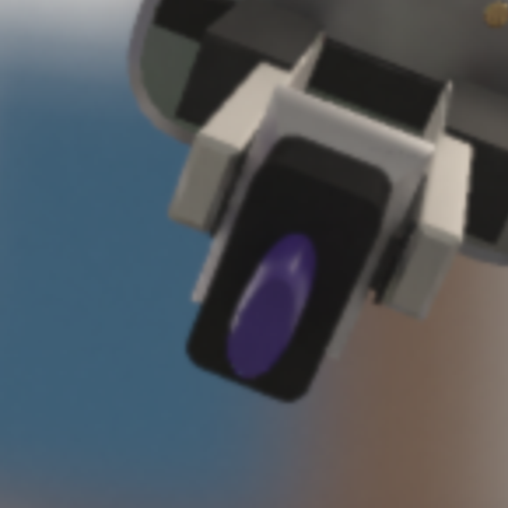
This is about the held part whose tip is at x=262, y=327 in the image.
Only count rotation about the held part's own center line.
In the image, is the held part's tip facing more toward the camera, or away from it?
Toward
